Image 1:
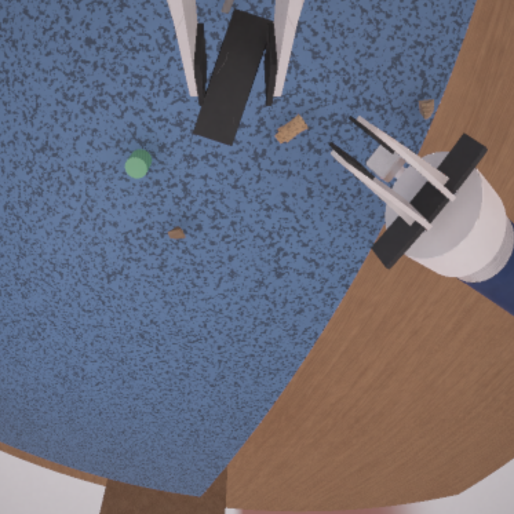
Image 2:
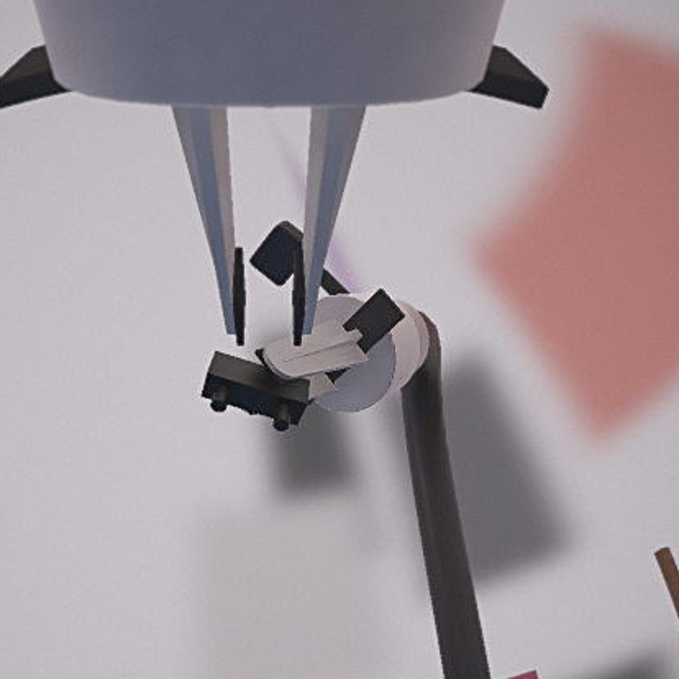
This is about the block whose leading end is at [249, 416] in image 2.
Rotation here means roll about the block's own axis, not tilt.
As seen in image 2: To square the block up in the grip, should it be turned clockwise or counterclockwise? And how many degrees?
clockwise, 18°
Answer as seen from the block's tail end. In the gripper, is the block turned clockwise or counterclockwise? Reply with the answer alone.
clockwise
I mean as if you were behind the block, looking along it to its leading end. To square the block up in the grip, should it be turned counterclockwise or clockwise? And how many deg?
counterclockwise, 18°
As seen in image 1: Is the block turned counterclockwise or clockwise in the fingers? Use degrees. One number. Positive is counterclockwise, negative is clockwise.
-18
